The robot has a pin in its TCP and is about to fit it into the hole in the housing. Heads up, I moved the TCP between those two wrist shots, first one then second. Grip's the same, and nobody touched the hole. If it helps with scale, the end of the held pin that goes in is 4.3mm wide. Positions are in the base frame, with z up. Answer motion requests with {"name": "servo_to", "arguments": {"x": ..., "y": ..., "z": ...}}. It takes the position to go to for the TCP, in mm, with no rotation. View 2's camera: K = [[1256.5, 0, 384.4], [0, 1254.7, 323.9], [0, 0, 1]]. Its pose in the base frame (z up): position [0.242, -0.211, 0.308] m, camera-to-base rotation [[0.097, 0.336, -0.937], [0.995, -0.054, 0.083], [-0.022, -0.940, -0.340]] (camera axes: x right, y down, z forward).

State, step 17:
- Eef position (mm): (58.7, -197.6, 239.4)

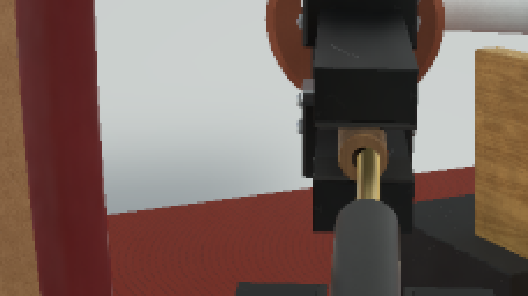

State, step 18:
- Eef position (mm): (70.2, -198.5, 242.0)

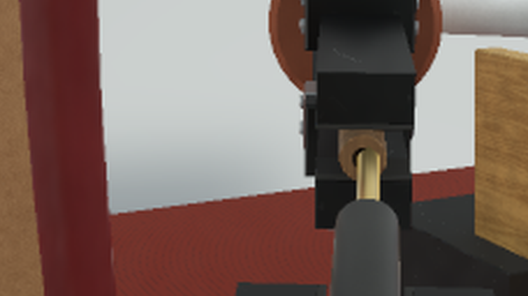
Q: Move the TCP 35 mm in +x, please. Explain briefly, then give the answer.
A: Now at (70.2, -198.5, 242.0)
Move by (35.0, 0.0, 0.0)
x: 70.2 + 35.0 = 105.2
y: -198.5 + 0.0 = -198.5
z: 242.0 + 0.0 = 242.0
Final answer: {"name": "servo_to", "arguments": {"x": 105.2, "y": -198.5, "z": 242.0}}
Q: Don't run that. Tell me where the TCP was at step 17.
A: (58.7, -197.6, 239.4)
